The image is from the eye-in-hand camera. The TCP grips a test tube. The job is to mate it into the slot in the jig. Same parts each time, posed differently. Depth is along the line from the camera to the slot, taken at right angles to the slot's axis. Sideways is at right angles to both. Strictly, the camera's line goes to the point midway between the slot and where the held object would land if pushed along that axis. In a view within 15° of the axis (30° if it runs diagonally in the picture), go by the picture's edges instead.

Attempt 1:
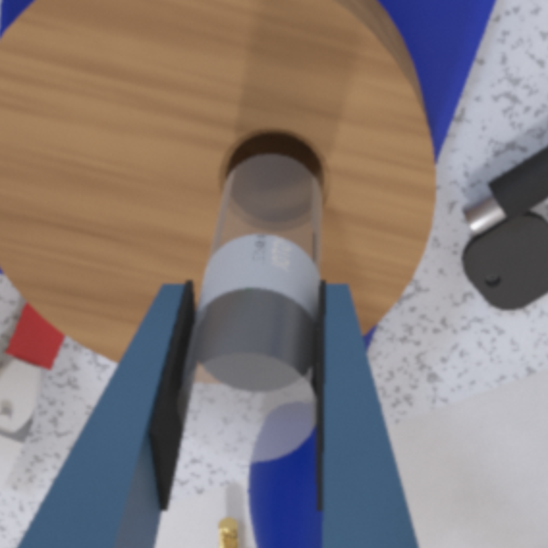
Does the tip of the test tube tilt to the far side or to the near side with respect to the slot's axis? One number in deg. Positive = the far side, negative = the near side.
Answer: 0
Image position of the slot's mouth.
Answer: [274, 181]

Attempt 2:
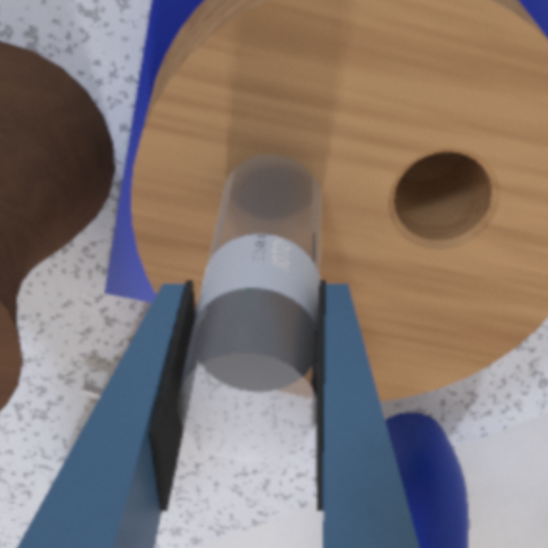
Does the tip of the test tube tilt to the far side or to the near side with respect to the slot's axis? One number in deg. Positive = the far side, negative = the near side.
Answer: 1
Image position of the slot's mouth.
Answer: [444, 200]

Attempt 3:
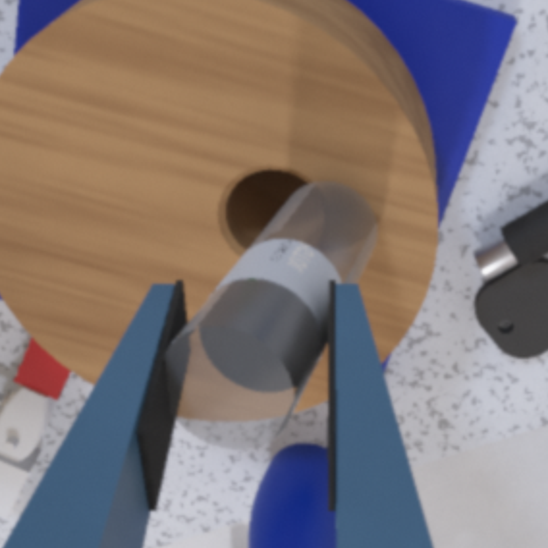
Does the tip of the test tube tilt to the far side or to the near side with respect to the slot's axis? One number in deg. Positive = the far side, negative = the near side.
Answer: 3
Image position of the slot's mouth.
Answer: [273, 219]

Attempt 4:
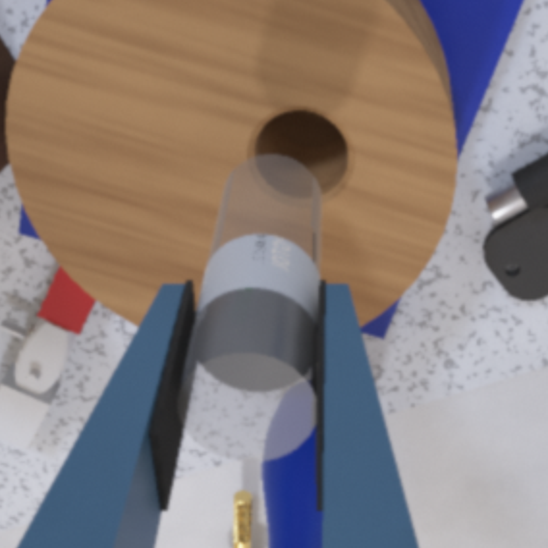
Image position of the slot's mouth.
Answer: [300, 158]

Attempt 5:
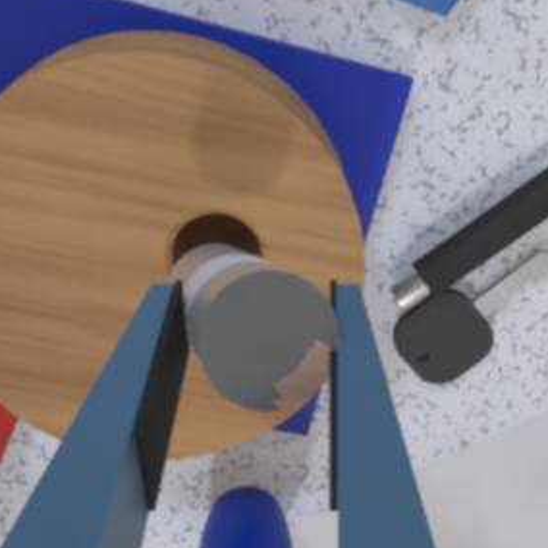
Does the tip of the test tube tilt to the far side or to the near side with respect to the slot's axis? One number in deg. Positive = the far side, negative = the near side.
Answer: 18
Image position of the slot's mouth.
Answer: [216, 258]

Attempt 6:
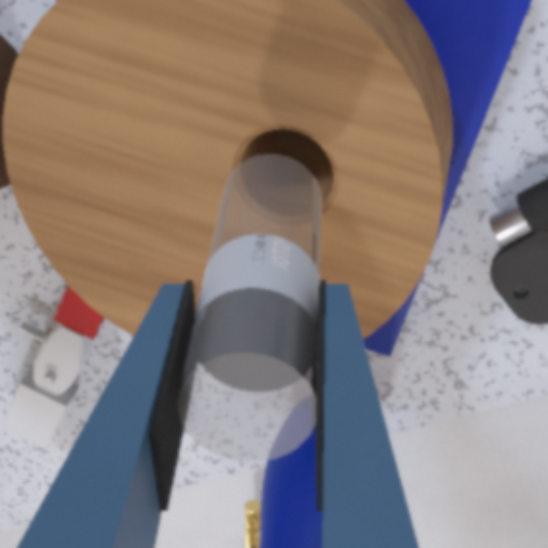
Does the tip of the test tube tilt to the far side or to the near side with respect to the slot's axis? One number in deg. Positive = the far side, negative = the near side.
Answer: 4
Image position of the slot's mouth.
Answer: [285, 176]

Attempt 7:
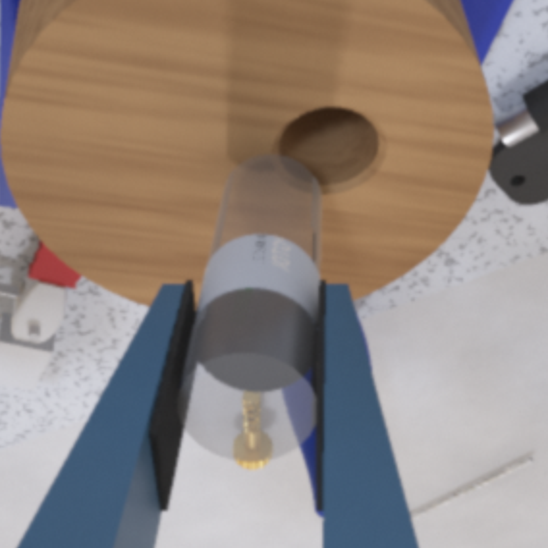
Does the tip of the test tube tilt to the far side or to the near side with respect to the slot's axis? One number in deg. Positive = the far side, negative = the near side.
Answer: 19
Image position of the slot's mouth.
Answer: [329, 152]

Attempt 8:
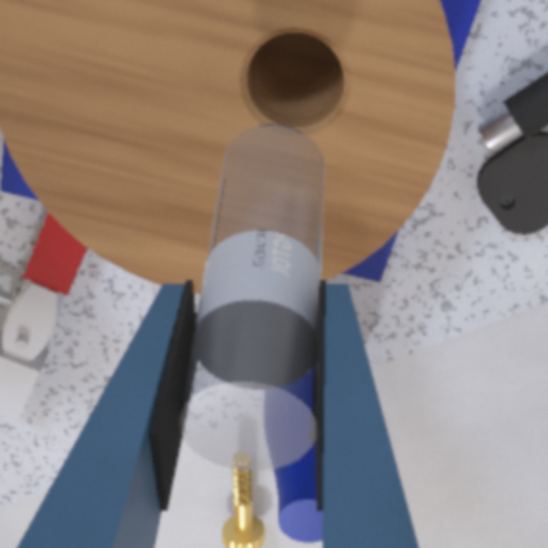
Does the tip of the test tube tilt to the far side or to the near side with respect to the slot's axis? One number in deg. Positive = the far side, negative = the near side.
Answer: -10
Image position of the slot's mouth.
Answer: [295, 83]
